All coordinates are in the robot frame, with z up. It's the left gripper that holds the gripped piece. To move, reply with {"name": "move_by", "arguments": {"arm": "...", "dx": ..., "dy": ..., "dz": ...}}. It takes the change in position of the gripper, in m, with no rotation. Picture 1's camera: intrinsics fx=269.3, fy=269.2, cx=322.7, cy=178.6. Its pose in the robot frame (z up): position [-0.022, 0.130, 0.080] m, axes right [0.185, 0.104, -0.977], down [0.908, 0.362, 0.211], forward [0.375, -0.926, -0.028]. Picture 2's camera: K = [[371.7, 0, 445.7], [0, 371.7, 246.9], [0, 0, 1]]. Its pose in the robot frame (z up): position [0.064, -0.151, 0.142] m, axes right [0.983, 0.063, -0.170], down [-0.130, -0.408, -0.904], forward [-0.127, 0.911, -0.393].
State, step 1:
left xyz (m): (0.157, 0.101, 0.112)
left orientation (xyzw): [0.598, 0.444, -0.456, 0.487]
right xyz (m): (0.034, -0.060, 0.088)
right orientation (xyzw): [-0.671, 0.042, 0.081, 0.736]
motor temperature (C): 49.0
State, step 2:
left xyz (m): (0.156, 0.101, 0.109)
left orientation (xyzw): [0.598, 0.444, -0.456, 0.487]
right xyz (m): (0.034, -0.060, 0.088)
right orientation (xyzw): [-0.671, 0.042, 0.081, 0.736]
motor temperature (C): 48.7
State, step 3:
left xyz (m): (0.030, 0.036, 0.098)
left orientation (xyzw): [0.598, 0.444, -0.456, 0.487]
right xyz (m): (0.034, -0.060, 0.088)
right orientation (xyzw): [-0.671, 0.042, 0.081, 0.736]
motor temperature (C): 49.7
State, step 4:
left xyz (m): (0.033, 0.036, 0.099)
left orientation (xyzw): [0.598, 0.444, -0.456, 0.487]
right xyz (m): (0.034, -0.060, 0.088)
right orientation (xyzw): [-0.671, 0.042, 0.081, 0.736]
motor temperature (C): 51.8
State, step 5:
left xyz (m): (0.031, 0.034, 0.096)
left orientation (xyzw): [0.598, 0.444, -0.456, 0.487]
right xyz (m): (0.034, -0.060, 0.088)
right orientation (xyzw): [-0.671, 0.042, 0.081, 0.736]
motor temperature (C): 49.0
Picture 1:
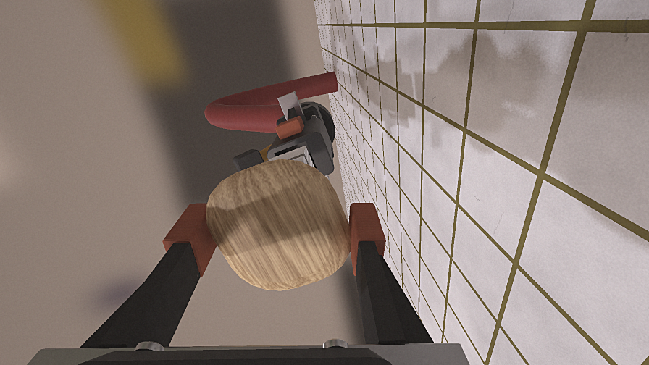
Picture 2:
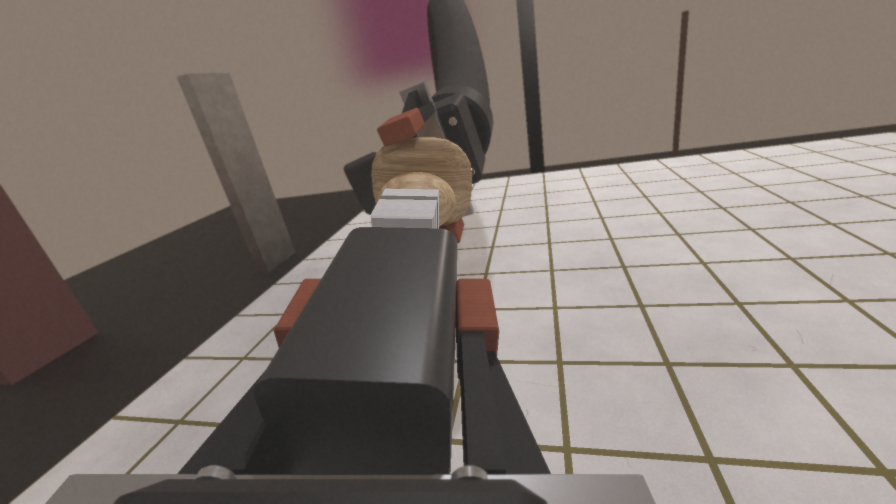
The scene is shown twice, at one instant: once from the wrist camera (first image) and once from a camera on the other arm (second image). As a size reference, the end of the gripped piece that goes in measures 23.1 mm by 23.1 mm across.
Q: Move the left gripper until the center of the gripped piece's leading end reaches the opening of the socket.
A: {"name": "move_by", "arguments": {"arm": "left", "dx": 0.004, "dy": -0.025, "dz": 0.000}}
